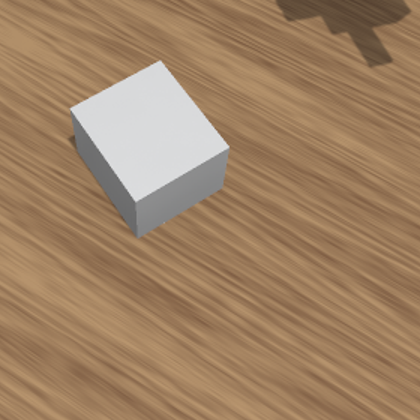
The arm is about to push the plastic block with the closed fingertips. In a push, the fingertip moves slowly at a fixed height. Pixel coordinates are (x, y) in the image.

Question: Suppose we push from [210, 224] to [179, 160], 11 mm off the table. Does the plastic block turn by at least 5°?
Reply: Yes
